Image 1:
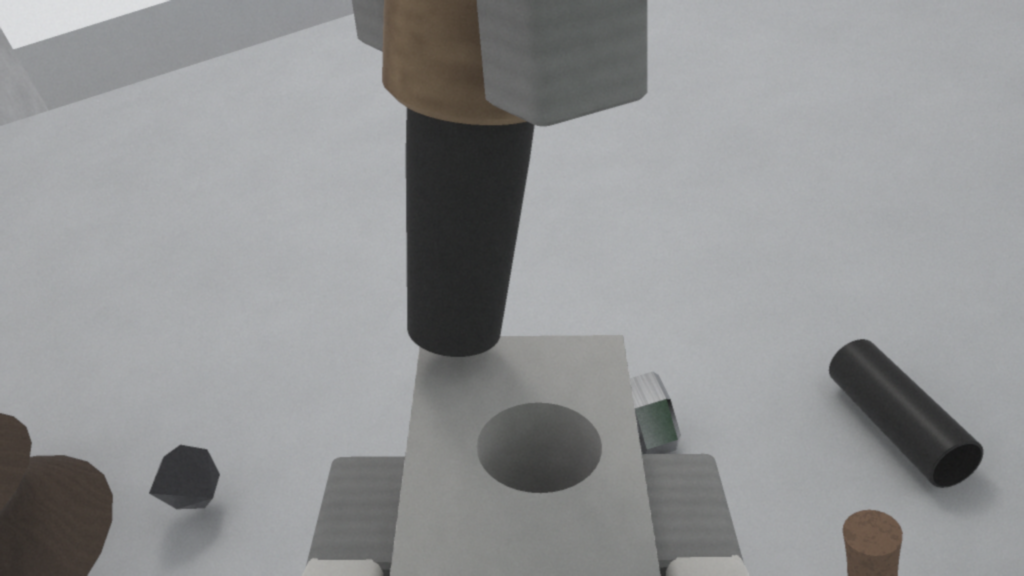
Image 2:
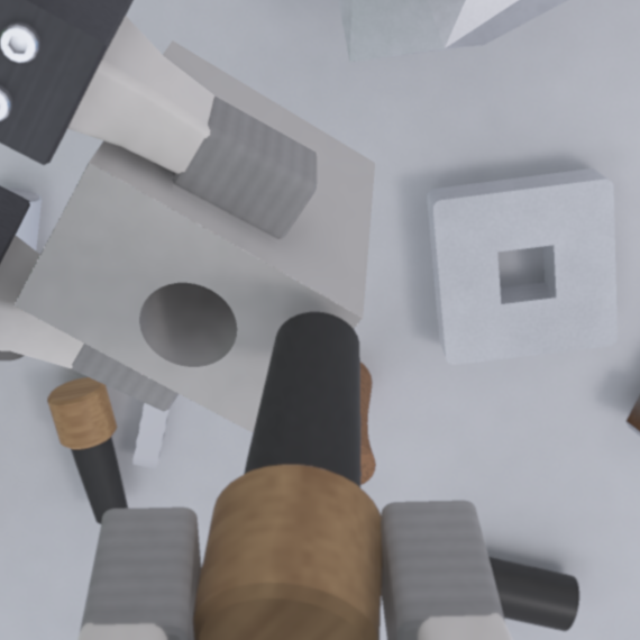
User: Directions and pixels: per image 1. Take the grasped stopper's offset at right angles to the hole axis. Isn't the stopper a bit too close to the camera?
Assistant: No
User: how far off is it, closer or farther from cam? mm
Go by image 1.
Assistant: farther, 15 mm
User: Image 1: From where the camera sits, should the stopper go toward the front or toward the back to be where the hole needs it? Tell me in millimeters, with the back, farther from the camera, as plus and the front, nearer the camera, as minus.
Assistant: -15 mm
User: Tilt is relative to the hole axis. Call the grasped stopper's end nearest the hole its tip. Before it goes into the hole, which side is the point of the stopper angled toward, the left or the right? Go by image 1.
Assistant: It's angled toward the left.
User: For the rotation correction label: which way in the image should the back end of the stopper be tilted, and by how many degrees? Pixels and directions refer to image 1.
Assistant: Left, 6°
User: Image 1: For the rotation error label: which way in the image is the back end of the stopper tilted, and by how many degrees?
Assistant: Right, 6°
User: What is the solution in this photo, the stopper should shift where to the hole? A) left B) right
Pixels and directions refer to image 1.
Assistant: B
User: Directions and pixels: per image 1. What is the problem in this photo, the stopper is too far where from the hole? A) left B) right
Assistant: A
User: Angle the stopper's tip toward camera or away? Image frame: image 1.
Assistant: away
